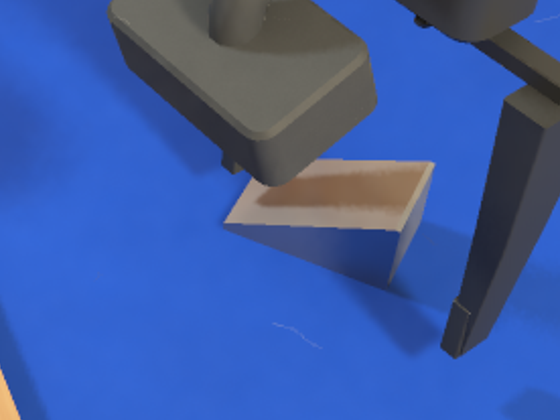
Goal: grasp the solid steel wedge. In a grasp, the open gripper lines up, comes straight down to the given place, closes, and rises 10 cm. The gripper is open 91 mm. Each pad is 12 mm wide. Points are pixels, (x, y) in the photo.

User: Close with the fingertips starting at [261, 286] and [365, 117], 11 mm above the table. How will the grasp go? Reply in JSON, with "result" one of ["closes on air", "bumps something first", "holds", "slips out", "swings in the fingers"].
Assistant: {"result": "holds"}
